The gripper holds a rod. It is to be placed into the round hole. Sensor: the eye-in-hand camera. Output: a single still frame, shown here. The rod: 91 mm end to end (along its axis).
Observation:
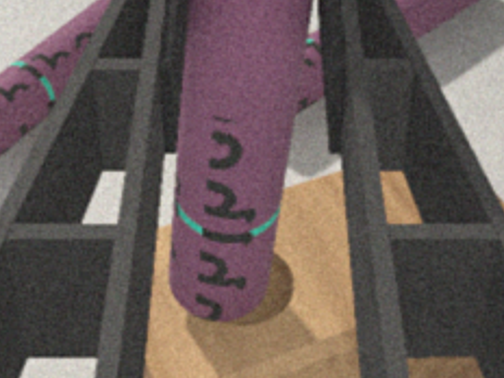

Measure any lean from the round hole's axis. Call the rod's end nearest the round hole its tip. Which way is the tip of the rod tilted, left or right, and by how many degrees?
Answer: Left, 5 degrees
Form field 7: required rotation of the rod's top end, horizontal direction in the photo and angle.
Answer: Left, 5°
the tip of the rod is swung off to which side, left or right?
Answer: left
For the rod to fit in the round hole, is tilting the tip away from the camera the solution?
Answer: No
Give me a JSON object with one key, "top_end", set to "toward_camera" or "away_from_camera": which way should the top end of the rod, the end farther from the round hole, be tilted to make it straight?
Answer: {"top_end": "away_from_camera"}
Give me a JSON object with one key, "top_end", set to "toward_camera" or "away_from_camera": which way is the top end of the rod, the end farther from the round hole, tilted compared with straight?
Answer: {"top_end": "toward_camera"}
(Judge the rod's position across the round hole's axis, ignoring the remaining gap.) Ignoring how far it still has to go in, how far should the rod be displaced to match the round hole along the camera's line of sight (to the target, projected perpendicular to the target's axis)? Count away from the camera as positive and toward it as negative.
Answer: +1.3 mm
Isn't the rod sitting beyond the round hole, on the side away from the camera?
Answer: No
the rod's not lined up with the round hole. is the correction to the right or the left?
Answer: to the right
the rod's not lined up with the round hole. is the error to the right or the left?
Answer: to the left
